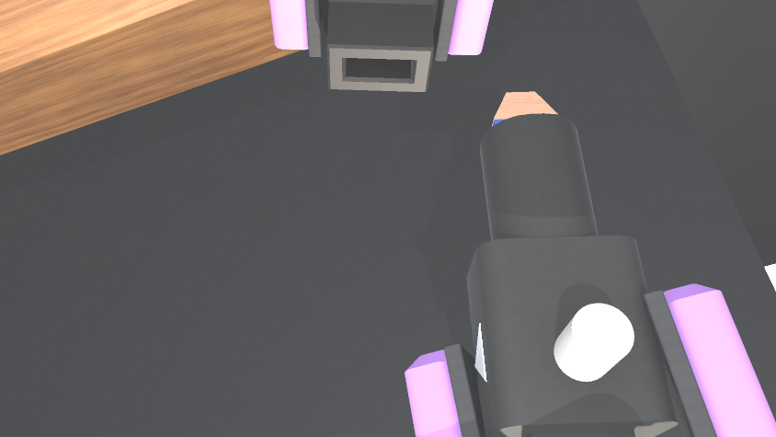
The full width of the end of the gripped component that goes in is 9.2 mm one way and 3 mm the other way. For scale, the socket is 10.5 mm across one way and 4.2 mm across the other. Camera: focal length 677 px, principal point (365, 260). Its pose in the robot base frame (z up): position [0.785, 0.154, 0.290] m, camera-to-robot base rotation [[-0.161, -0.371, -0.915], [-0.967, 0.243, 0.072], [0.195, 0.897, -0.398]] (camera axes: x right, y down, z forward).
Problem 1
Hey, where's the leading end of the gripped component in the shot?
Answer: (519, 94)
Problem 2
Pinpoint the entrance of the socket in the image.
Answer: (378, 70)
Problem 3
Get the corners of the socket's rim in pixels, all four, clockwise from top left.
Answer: (345, 60), (413, 62), (411, 81), (345, 79)
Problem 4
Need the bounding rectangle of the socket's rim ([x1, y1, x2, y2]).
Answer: [345, 60, 413, 81]
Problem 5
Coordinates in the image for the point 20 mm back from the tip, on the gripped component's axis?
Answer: (539, 213)
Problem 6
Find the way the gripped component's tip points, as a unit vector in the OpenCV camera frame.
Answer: [-0.03, -0.90, 0.43]
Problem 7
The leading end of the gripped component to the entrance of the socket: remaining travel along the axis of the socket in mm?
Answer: 7.6 mm
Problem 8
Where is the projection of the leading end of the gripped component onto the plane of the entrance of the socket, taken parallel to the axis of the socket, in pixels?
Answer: (515, 55)
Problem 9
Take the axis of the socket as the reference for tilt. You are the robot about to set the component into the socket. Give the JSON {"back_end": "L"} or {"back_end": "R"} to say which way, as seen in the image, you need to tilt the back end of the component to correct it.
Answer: {"back_end": "L"}
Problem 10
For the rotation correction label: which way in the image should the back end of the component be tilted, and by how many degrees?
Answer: Left, 3°
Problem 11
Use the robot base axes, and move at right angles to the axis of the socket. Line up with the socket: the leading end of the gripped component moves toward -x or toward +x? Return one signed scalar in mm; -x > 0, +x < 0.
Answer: 0.3
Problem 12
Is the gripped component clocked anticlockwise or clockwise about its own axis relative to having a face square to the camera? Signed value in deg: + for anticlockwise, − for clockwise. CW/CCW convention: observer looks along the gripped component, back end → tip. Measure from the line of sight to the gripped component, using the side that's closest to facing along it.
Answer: -17
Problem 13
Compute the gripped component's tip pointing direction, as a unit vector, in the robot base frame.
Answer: [-0.06, -0.16, -0.99]
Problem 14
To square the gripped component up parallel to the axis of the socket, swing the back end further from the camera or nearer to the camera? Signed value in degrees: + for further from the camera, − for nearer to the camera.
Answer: -2
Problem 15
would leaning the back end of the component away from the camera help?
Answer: no
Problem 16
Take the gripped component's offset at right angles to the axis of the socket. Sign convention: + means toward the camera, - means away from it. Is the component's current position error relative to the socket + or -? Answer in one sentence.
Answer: The error is +.
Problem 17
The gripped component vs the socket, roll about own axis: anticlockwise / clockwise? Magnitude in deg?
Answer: 2 deg anticlockwise
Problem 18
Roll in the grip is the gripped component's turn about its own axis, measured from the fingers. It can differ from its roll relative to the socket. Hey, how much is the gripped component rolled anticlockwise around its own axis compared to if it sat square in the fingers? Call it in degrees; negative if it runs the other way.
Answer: -22
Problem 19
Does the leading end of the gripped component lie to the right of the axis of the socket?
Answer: Yes
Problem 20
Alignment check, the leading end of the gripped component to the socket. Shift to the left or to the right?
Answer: Left
